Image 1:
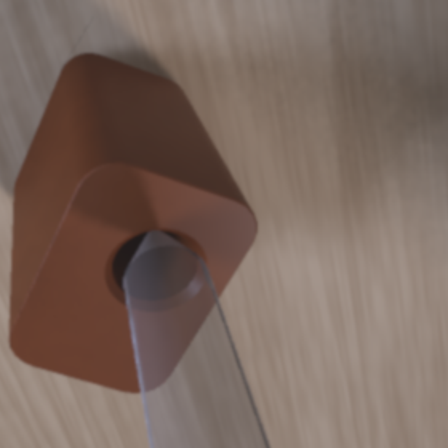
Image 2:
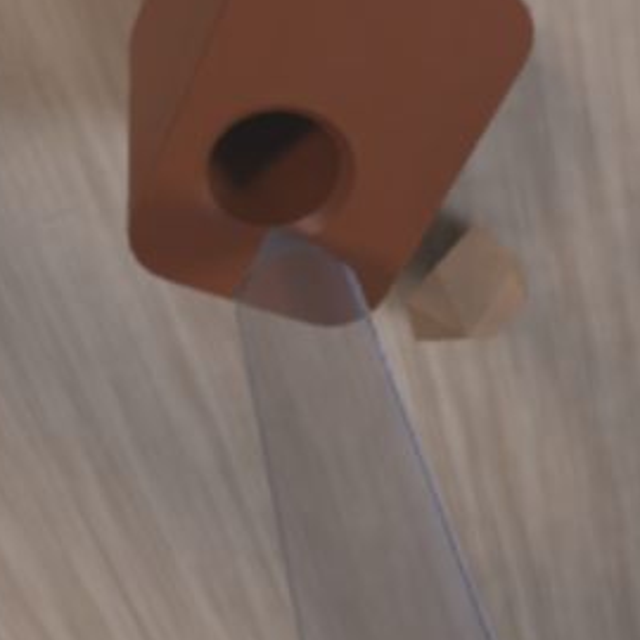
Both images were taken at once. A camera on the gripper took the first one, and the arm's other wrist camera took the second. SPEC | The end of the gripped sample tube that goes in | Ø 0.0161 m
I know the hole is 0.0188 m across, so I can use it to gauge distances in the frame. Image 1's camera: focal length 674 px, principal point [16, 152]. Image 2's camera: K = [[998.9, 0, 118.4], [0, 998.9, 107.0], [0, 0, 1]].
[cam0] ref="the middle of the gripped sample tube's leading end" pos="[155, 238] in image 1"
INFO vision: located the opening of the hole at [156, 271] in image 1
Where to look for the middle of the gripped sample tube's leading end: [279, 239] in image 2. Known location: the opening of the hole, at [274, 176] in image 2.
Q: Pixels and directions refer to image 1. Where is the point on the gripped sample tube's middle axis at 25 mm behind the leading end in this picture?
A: [175, 317]

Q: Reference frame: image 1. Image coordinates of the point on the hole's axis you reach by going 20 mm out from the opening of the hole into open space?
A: [174, 334]

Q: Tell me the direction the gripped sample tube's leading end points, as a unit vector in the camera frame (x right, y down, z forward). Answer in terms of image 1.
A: [0.04, -0.45, 0.89]

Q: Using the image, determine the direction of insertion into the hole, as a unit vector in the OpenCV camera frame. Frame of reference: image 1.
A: [0.01, -0.45, 0.90]

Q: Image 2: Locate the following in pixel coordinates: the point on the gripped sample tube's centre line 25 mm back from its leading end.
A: [313, 356]

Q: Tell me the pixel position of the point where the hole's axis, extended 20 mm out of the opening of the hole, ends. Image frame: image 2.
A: [295, 260]

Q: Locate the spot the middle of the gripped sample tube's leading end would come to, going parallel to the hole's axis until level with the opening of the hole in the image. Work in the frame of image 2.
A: [278, 234]

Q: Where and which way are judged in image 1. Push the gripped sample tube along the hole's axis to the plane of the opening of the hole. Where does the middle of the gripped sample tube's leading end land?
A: [154, 234]

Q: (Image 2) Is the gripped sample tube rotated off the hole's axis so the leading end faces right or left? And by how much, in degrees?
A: 1.6° left

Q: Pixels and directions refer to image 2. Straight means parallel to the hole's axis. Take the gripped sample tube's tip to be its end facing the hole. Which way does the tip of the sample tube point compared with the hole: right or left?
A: Left

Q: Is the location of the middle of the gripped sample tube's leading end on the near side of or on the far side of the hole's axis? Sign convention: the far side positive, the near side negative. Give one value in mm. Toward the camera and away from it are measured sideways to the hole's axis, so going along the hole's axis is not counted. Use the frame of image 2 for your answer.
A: 9.4

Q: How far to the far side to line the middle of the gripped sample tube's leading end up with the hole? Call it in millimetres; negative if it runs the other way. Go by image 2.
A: -9.4
